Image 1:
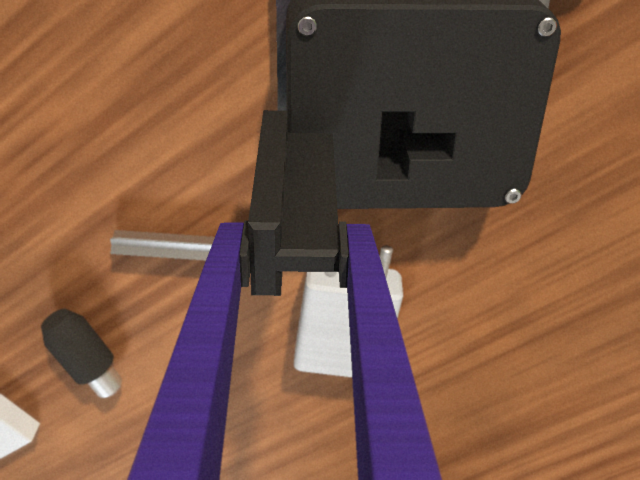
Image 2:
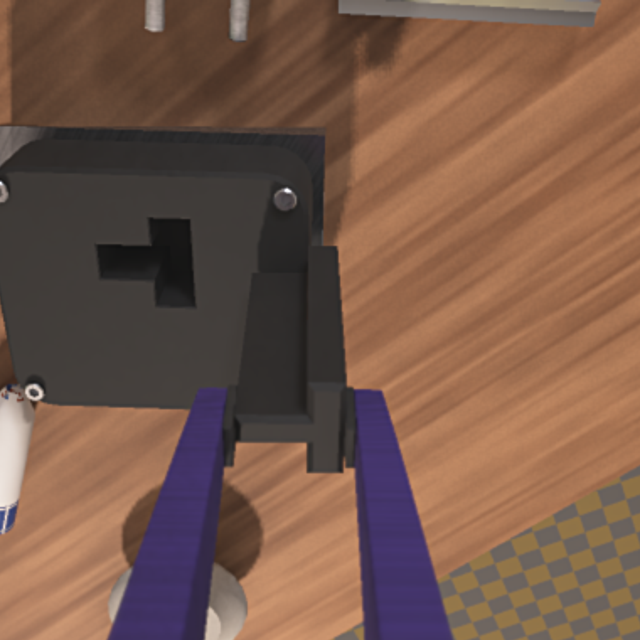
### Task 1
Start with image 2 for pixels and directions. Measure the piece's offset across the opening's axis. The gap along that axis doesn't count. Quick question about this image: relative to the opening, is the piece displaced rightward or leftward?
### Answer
It's displaced rightward.

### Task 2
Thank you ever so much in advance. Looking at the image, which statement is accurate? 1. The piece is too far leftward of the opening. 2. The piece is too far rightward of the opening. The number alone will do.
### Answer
2

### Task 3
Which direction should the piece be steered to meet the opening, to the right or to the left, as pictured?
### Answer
It should be steered to the left.

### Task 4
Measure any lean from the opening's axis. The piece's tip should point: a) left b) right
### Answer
b
